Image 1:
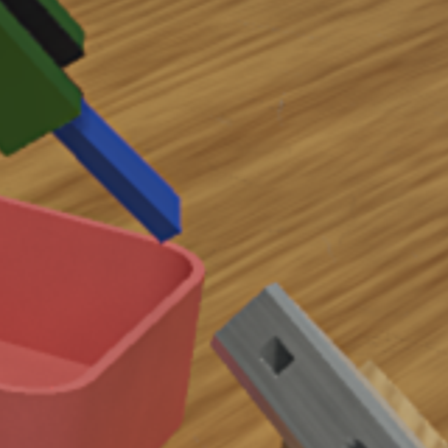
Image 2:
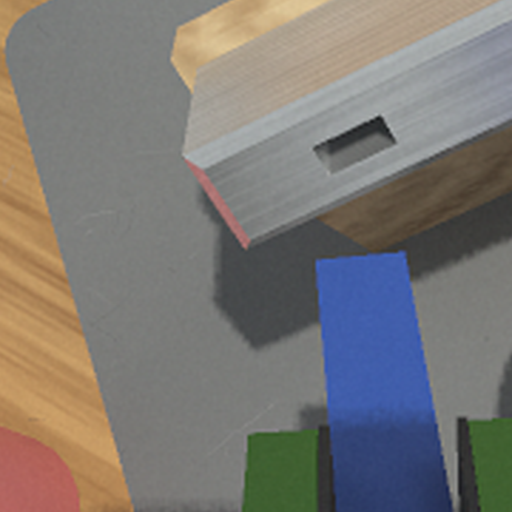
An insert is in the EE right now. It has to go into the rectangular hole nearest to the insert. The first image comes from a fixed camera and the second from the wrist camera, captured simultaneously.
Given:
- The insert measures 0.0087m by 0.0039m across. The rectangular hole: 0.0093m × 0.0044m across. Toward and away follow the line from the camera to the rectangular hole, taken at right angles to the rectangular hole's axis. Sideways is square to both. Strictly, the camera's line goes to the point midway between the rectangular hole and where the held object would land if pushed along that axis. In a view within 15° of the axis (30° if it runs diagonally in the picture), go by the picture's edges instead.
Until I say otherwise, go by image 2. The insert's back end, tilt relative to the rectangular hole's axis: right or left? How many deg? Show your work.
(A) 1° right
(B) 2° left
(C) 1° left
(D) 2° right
Tip at (361, 272)
30 mm back along its center line: (389, 478)
If it were straight, that would be at (373, 480)
The difference has a component of 16.0 px right
At about 12.6 px/mm, that's 16.0 / 12.6 = 1.3 mm
Its back end leans asin(1.3 / 30) = 2° that way, so its tip points left
=> D

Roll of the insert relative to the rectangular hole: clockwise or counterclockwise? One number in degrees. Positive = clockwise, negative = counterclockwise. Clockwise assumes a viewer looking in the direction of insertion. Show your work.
Across its tip, its midline runs from (317, 276) to (405, 268)
Matched to the rectangular hole, that would run from (322, 291) to (401, 253)
So it's rolled about 24° clockwise
=> +24

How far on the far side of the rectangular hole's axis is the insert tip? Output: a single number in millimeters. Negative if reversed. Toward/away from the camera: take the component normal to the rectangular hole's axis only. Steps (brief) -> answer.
Image 2: tip at (361, 272), rectangular hole at (354, 145)
Image 1: tip at (170, 220), rectangular hole at (275, 356)
Let g be the gap along the axis, d the offset away from image 2's camera, and s the offset to the right in image 2
s ≈ -0.1 mm
In image 2 it looks 12.4 mm out along the axis: 0.47 g + 0.88 d = 12.4
In image 1 it looks 26.6 mm out along the axis: 0.84 g + 0.24 d - 0.48 s = 26.6
Solving: g = 32.6 mm, d = -3.3 mm
=> -3.3
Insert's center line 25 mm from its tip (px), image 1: (74, 122)
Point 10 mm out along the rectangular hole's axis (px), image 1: (239, 317)
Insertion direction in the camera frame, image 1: [0.63, 0.67, 0.39]
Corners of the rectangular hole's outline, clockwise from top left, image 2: (311, 147), (380, 114), (397, 143), (329, 176)
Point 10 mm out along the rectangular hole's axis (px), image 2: (357, 187)
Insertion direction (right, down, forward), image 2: [-0.01, -0.55, 0.84]
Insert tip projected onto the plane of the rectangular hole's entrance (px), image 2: (352, 121)
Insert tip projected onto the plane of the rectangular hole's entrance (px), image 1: (291, 347)

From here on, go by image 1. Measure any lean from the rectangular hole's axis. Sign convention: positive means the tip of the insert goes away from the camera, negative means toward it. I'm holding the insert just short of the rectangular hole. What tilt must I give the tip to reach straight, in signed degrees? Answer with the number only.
-2
